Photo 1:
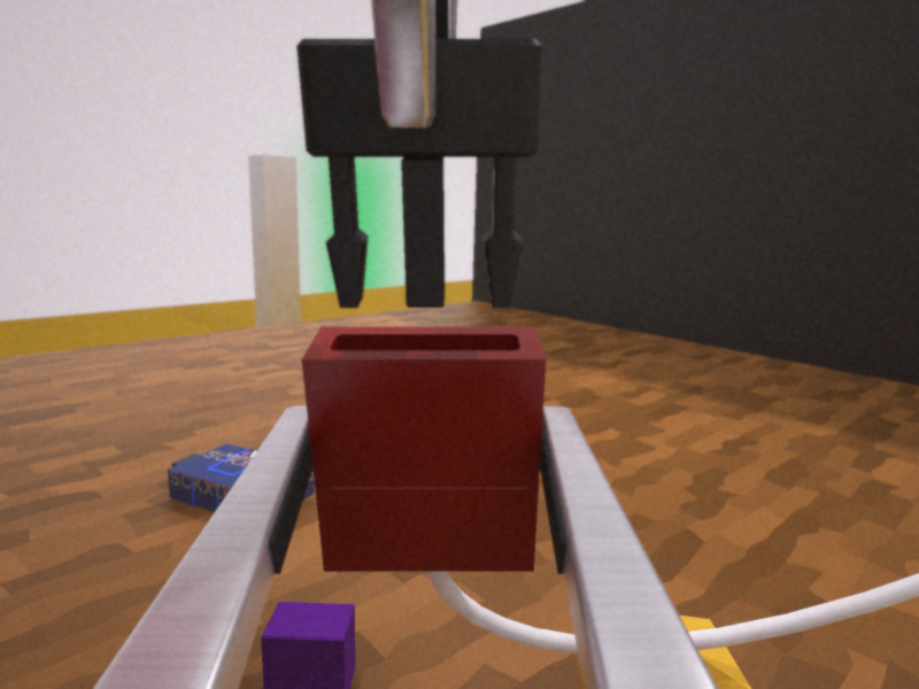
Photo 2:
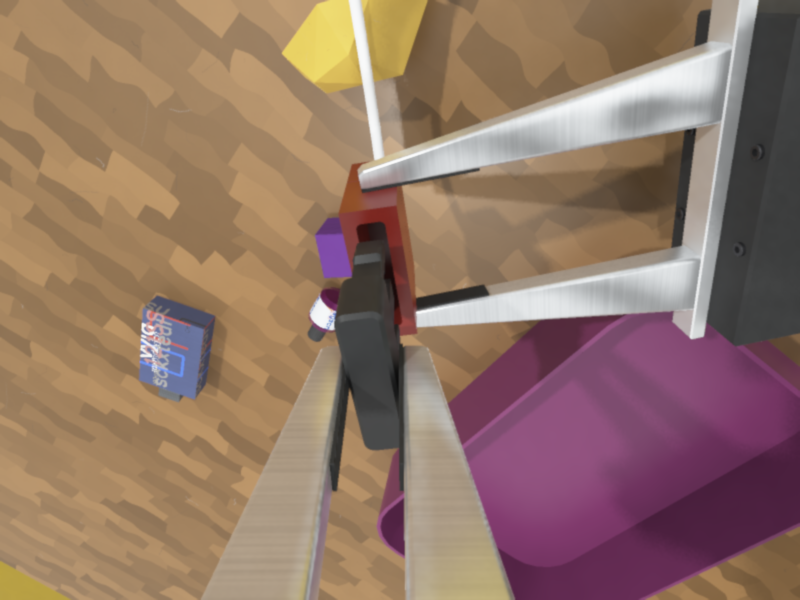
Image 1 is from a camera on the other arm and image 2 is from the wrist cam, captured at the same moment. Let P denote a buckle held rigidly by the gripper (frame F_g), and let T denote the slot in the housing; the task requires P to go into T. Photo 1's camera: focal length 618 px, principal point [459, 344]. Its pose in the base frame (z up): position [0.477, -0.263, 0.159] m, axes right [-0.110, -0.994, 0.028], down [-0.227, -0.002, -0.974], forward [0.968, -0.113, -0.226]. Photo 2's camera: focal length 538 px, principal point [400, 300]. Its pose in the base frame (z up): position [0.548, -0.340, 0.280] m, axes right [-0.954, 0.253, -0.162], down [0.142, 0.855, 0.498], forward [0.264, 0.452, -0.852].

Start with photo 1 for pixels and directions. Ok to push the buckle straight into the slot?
Yes. It's lined up and straight, so slide it straight in.
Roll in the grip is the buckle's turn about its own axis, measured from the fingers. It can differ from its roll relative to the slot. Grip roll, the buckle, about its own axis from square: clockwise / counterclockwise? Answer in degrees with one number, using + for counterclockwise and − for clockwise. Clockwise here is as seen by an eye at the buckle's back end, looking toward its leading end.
8
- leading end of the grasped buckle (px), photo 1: [426, 301]
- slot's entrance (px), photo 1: [426, 342]
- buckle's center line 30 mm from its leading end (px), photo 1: [422, 142]
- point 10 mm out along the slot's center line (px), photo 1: [425, 295]
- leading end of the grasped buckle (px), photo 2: [379, 290]
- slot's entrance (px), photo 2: [380, 277]
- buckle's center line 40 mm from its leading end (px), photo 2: [374, 372]
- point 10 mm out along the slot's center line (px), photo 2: [379, 293]
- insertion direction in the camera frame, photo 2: [0.00, -0.51, 0.86]
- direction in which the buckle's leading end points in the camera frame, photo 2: [0.00, -0.51, 0.86]
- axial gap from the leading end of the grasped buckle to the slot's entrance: 8.6 mm
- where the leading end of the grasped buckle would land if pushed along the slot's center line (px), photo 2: [380, 277]
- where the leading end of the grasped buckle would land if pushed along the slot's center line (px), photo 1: [427, 342]
